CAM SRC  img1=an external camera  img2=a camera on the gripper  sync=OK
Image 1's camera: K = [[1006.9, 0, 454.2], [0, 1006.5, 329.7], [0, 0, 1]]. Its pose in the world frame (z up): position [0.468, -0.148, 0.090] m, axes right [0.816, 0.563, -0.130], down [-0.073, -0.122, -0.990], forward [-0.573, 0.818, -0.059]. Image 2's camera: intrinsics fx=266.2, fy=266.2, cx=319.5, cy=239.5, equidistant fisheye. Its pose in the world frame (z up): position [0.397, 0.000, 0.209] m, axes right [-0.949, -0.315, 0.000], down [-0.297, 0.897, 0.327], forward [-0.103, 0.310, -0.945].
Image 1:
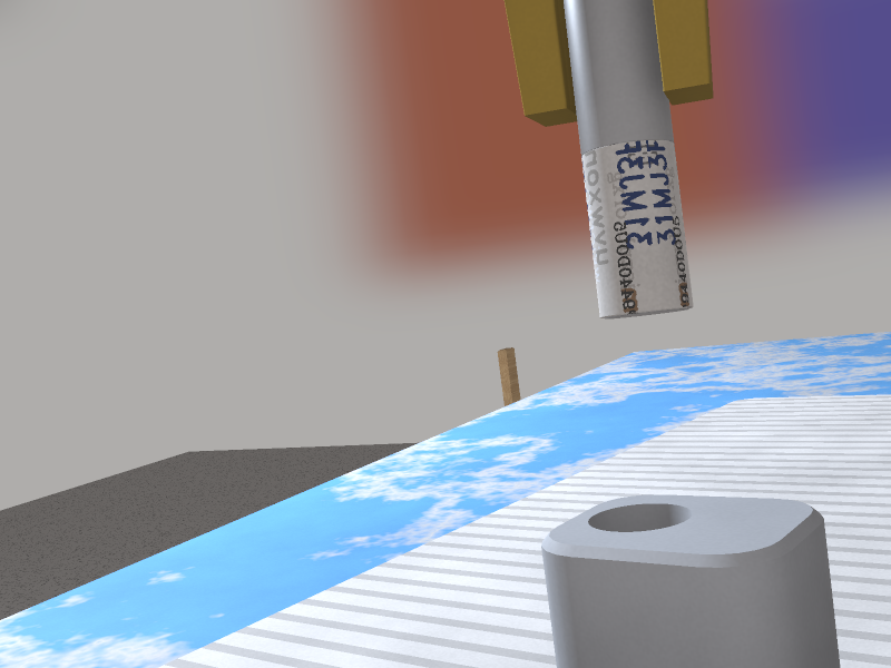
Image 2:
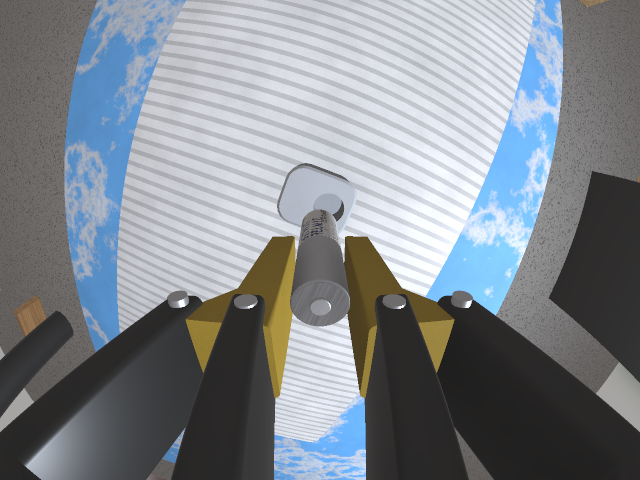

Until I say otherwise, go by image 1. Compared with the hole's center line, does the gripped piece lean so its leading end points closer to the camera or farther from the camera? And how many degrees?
Closer, 5.4°

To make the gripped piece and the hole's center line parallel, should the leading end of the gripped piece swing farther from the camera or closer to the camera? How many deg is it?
Farther, 5.4°

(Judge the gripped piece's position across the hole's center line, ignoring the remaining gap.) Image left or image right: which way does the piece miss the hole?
Image right

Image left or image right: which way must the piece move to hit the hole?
Image left
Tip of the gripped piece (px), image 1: [646, 314]
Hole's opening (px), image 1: [639, 517]
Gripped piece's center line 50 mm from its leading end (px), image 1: [617, 65]
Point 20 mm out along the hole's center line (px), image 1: [627, 419]
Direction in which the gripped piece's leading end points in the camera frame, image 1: [0.11, 0.99, -0.03]
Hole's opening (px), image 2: [328, 208]
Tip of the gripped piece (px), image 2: [319, 226]
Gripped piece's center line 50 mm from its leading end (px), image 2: [319, 278]
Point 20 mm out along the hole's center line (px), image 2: [329, 215]
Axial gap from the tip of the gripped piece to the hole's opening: 41 mm
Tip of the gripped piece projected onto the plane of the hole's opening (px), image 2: [319, 209]
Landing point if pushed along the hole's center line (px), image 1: [670, 515]
